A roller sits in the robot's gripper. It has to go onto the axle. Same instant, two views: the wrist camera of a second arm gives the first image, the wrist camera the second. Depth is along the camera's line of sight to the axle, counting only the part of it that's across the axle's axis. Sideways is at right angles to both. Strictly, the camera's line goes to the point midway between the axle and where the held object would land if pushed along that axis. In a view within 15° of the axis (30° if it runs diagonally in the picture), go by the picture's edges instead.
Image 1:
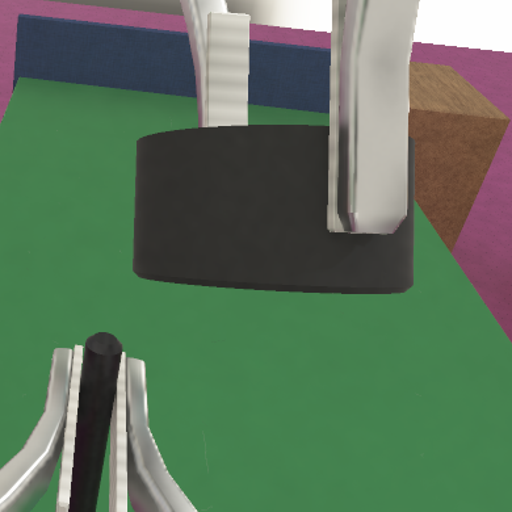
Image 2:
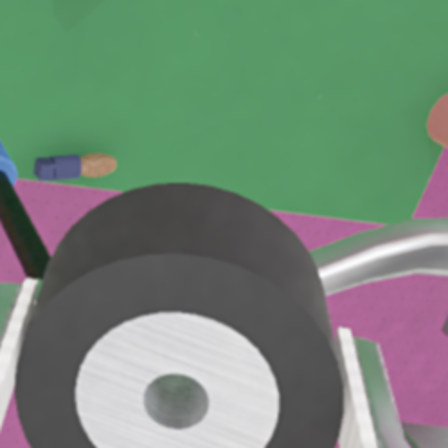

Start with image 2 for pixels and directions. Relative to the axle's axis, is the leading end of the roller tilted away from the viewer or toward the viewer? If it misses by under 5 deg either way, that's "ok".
away
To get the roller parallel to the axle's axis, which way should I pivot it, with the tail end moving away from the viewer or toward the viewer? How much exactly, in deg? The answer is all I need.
away, 14 deg
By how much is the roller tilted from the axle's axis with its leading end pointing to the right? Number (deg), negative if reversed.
21
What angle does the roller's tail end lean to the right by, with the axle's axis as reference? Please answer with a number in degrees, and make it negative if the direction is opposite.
-21
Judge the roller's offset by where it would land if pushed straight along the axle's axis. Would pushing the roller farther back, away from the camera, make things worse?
No
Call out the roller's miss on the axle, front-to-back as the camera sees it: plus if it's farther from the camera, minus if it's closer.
-13.6 mm
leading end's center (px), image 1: [264, 282]
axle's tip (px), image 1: [105, 338]
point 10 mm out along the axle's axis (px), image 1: [115, 275]
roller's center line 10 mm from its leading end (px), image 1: [266, 207]
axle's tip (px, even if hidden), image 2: [98, 383]
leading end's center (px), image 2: [181, 309]
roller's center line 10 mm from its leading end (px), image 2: [178, 356]
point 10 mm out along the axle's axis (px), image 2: [122, 430]
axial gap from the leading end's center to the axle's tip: 12.1 mm
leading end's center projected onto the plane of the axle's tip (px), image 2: [146, 260]
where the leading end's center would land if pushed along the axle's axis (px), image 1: [246, 359]
